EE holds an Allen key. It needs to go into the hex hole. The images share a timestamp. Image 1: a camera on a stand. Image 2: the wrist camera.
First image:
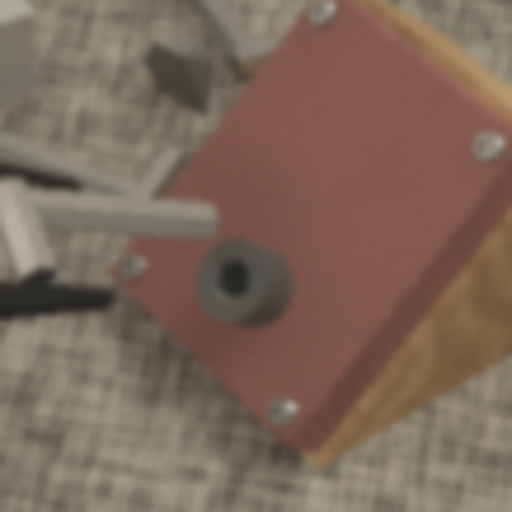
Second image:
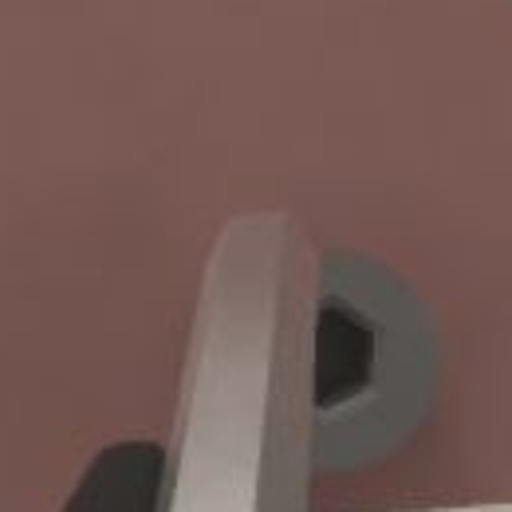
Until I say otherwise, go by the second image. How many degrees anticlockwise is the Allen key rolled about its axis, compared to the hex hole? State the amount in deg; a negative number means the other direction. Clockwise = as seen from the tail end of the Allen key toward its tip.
-19
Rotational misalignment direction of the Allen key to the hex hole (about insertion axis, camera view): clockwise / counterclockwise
clockwise
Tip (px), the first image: [208, 222]
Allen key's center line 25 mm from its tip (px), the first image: [116, 215]
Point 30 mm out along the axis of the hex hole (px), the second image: [347, 383]
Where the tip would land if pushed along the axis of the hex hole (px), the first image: [254, 239]
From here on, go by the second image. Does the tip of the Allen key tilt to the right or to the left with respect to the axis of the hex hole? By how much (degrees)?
3 deg right
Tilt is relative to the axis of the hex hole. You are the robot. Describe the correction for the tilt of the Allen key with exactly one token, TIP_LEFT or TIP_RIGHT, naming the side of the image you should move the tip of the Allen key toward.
TIP_LEFT
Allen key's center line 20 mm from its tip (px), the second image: [249, 363]
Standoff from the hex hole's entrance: 20.0 mm
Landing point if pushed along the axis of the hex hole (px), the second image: [260, 256]
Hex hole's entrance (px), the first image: [231, 279]
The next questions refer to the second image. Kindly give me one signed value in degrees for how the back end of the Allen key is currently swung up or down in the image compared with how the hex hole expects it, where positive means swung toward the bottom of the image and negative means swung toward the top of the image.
+20°
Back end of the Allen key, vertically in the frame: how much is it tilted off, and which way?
20°, down
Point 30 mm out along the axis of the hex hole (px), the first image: [159, 256]
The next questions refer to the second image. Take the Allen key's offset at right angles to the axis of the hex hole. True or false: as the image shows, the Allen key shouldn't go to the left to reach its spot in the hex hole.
True
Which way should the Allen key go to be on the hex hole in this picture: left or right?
right
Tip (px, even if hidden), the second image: [263, 258]
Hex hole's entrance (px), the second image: [328, 358]
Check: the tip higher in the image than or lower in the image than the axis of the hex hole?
Higher
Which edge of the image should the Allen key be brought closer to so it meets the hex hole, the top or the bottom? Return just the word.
bottom
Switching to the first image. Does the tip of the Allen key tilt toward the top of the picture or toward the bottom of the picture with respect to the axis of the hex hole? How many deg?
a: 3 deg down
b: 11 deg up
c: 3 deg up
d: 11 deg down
b
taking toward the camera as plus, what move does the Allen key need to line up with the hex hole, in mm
-2.3 mm
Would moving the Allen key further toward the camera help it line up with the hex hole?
No
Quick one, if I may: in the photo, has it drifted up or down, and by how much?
Up, 10.3 mm
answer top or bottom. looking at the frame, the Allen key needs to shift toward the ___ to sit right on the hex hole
bottom
